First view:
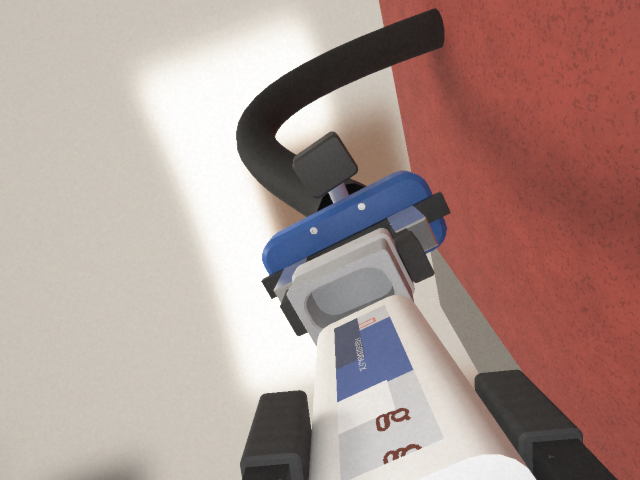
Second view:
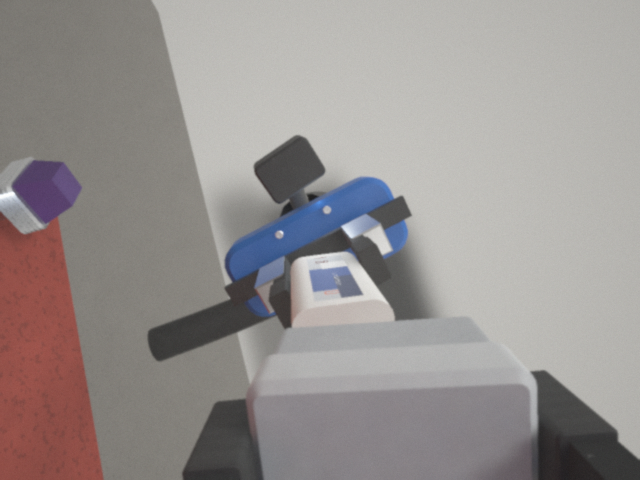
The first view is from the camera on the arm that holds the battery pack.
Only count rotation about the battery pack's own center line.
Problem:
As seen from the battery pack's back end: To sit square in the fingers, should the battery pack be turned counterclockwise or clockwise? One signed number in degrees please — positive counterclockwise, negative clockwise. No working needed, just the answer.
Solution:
-21
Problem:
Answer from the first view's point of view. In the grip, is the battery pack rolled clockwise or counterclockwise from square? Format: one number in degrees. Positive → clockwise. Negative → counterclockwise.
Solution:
-21
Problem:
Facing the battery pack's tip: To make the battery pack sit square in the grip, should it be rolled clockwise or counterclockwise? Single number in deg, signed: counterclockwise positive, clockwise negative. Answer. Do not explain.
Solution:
+21
